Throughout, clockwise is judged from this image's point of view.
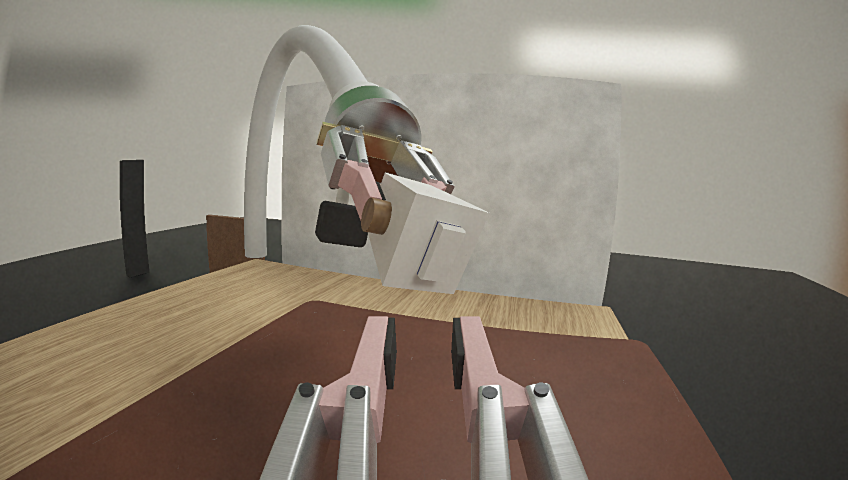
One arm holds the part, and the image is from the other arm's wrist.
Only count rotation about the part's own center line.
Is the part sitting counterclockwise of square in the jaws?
no
